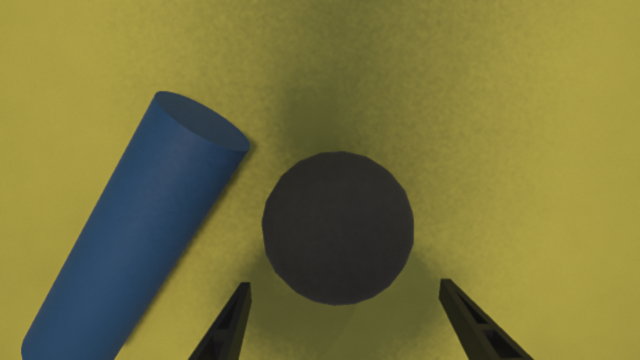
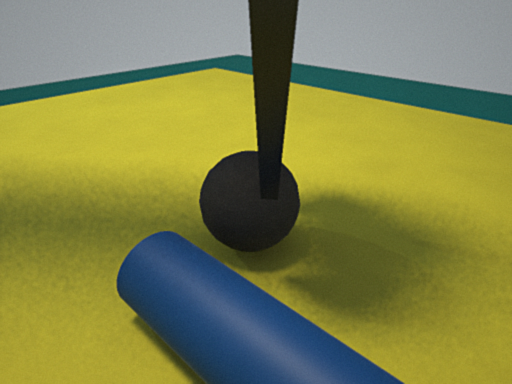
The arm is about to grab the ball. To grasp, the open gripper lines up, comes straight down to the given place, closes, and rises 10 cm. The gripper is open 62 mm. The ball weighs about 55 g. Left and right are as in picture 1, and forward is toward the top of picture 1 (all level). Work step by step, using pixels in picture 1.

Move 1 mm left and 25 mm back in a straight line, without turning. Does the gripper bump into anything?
Path of the gripper's tip: (345, 290) to (341, 350)
Height above the table: 50 mm to 50 mm
Nothing is in the way.
Answer: No
